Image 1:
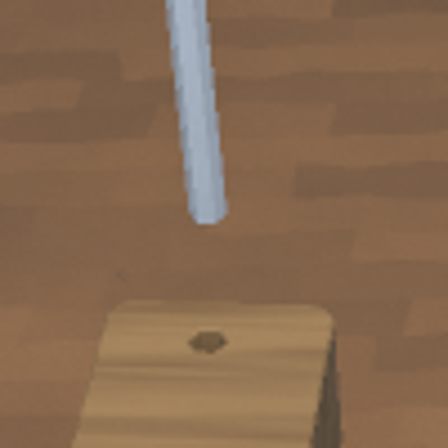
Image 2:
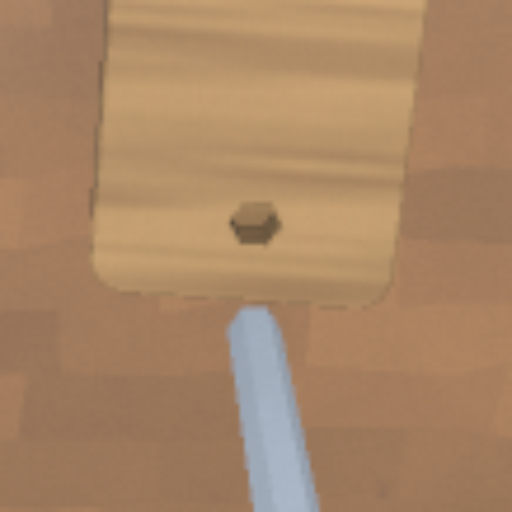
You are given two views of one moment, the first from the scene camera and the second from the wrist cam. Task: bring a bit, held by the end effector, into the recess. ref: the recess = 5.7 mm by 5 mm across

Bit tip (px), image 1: (208, 215)
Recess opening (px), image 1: (207, 340)
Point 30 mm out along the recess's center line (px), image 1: (189, 178)
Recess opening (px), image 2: (255, 225)
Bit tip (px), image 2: (253, 328)
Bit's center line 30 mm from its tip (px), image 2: (279, 470)
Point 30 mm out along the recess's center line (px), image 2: (278, 334)
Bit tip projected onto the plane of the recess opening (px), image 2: (240, 252)
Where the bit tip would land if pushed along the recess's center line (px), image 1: (220, 326)
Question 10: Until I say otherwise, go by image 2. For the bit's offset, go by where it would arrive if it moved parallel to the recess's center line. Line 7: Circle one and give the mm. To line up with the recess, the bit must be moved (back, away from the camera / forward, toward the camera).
Forward, toward the camera, 3 mm
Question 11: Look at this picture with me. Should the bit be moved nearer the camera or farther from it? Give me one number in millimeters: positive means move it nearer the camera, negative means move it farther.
+3 mm
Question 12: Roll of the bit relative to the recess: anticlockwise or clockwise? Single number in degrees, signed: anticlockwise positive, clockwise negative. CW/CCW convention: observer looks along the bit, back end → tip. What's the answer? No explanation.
4
